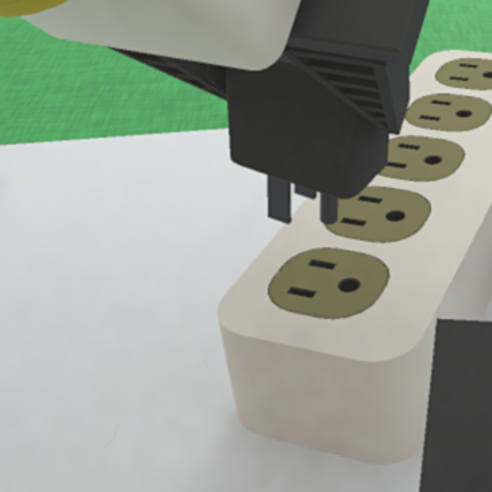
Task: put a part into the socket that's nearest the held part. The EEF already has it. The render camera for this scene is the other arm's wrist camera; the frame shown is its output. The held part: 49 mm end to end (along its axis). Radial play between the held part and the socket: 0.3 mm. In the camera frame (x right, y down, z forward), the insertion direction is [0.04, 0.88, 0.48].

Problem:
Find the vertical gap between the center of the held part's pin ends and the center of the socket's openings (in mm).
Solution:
19.3 mm

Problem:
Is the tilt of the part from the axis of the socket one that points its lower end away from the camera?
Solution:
yes

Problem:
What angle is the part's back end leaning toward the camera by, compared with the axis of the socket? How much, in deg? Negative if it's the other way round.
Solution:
+3.6

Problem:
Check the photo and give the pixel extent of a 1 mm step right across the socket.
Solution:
3.7

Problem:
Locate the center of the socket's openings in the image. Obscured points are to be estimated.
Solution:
(329, 281)

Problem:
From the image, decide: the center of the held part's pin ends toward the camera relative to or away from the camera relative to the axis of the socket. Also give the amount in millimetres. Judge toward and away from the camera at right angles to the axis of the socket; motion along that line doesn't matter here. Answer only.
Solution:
away, 4.7 mm

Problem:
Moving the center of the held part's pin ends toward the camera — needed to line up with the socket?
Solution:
yes

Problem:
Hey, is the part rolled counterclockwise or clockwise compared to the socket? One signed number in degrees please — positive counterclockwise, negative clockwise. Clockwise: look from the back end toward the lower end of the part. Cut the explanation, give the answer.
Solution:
-5.1

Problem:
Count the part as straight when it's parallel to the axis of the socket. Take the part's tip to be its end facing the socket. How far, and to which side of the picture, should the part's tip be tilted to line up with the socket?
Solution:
6.0° to the right

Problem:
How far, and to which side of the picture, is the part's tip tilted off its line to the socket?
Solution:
6.0° to the left

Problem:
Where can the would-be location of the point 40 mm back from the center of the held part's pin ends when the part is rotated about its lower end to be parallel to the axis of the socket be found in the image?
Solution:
(291, 76)

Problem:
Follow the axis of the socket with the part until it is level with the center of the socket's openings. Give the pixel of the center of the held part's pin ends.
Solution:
(316, 272)
